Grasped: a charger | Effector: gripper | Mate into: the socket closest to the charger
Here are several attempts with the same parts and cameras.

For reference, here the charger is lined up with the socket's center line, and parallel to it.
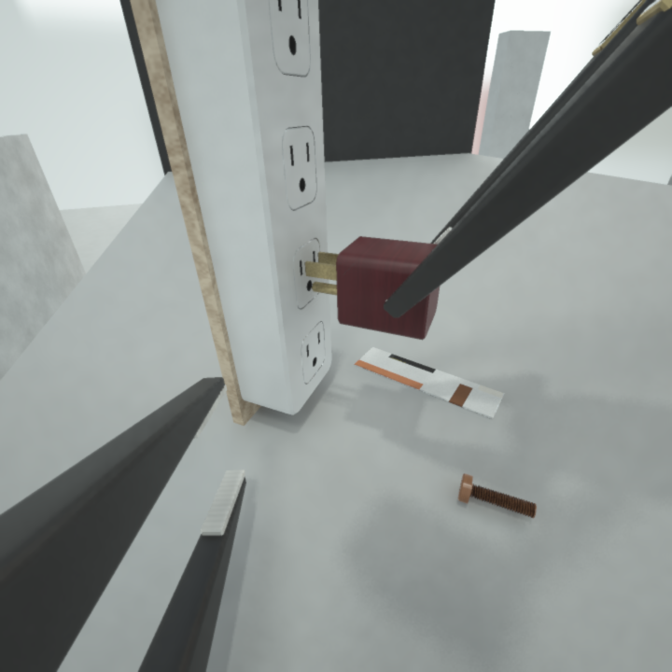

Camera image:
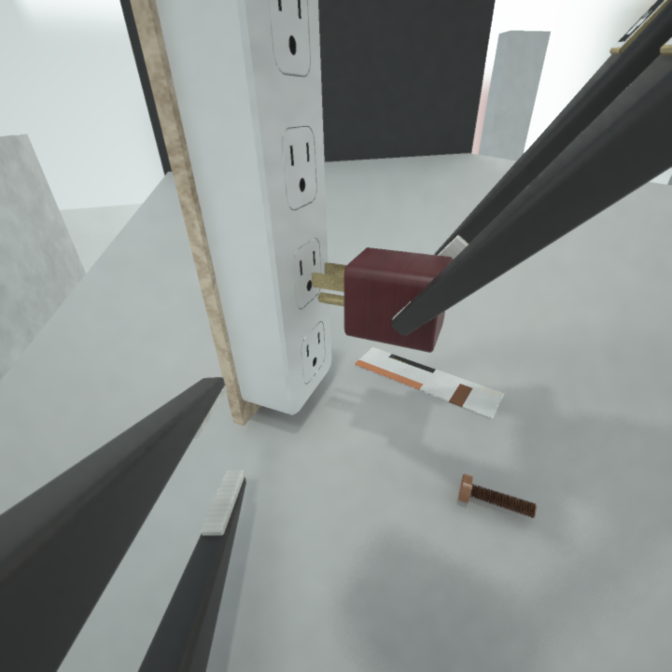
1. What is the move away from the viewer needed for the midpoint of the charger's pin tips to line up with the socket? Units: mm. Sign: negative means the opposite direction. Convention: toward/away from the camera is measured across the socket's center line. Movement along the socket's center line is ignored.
+1
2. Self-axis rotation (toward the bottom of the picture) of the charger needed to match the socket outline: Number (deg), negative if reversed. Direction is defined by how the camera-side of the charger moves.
+1
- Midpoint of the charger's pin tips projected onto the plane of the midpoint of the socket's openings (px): [306, 283]

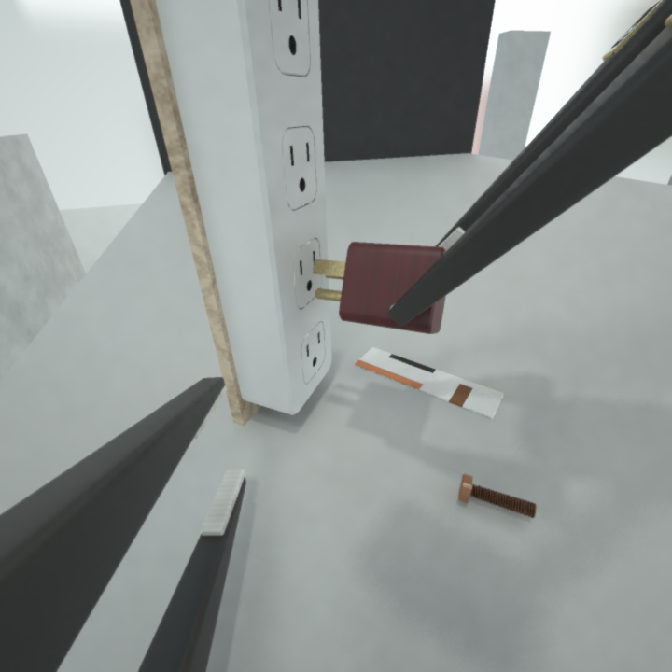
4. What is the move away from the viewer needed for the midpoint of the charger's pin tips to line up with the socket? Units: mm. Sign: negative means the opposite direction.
-1
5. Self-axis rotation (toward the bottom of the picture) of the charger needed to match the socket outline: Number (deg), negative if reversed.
+29
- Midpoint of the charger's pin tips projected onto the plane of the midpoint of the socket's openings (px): [308, 278]

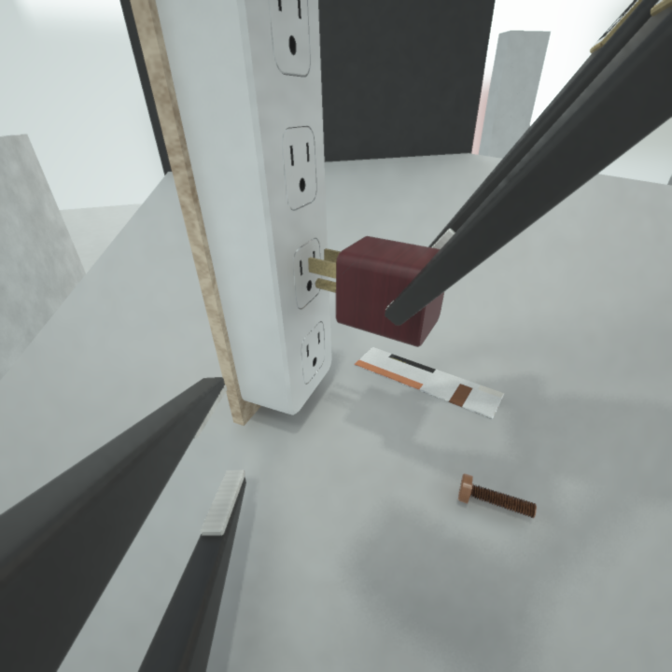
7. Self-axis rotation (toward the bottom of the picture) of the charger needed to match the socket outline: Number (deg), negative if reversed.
0
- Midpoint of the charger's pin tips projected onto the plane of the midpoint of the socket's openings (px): [309, 269]
